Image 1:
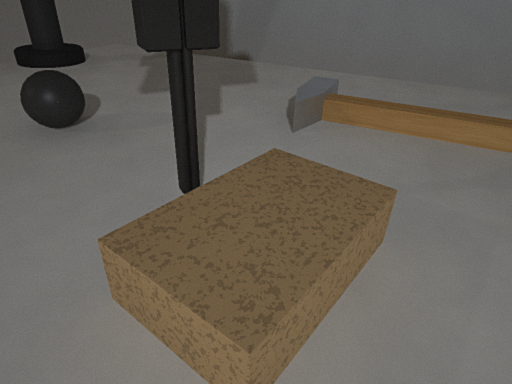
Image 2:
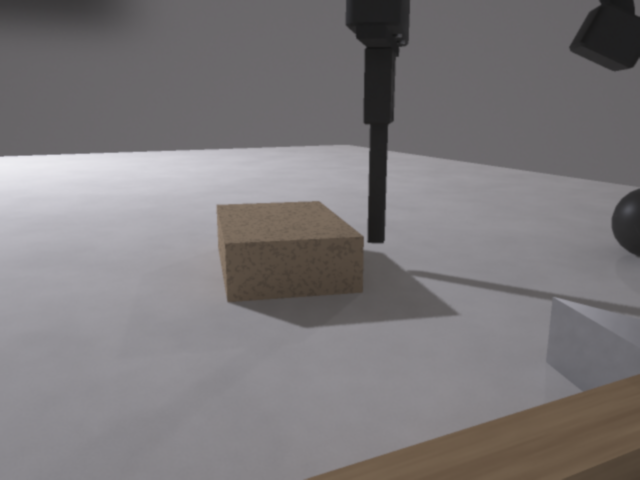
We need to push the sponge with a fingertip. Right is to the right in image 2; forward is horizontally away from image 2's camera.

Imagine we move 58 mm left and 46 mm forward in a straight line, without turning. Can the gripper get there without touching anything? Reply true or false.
false
